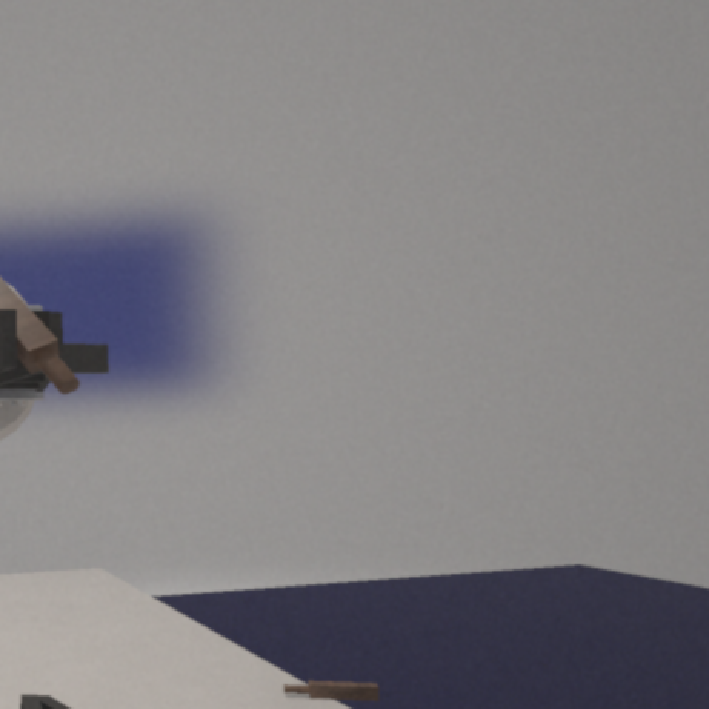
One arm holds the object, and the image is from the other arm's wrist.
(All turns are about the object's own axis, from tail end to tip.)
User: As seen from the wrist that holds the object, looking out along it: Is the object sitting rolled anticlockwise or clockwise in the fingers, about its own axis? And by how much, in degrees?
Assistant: 25 degrees clockwise
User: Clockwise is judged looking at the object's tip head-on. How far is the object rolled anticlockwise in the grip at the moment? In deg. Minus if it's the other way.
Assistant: 25
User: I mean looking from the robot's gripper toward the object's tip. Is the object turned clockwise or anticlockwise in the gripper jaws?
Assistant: clockwise
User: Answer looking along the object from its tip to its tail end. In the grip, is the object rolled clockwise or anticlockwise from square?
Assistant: anticlockwise
